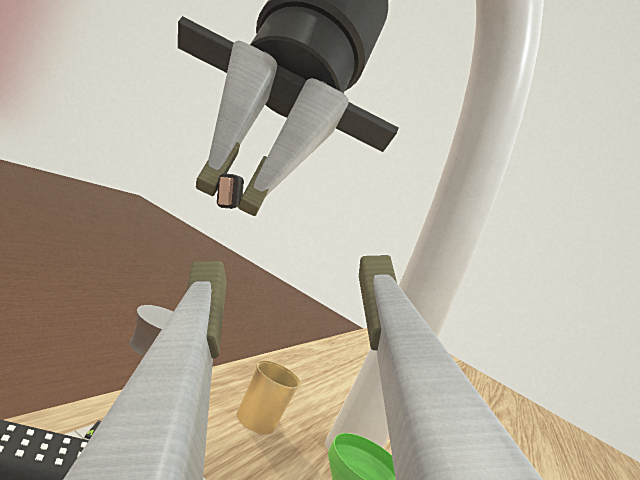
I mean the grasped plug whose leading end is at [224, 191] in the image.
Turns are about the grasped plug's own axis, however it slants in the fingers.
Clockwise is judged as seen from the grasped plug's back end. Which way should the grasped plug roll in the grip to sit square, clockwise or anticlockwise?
anticlockwise
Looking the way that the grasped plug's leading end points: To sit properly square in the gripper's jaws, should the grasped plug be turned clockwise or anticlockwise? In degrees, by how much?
anticlockwise, 20°
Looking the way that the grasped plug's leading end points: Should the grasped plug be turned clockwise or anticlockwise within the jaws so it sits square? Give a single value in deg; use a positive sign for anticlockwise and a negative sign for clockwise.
20
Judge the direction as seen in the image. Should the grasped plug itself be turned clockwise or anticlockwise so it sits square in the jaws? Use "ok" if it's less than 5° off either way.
clockwise
